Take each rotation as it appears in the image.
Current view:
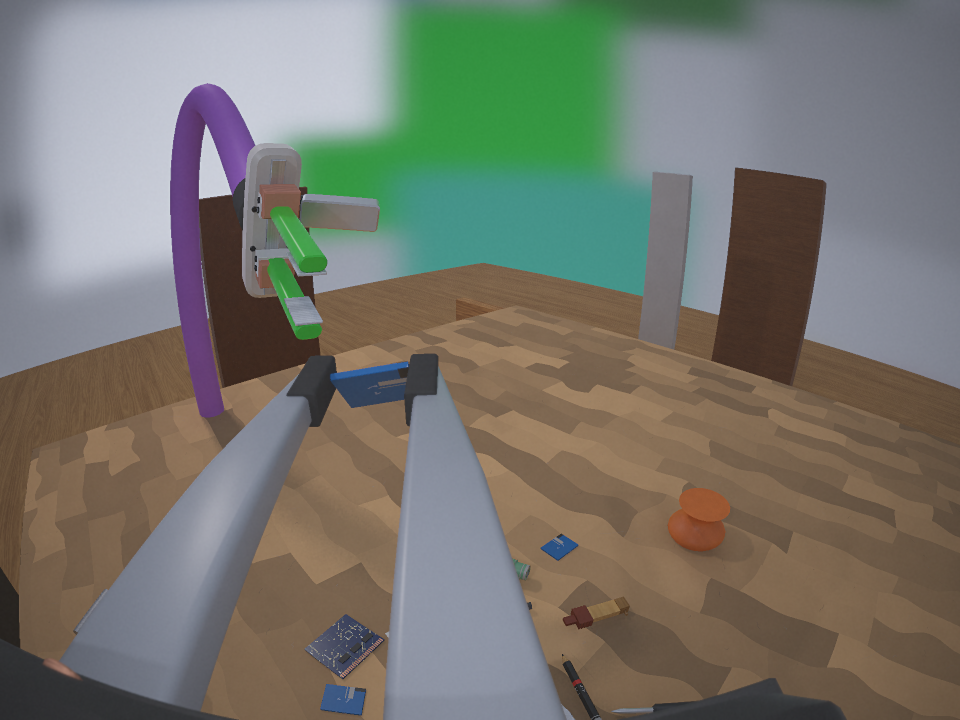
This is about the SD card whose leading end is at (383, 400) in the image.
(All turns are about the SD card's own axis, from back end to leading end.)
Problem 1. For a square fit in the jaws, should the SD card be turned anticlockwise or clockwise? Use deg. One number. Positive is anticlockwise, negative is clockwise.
-9
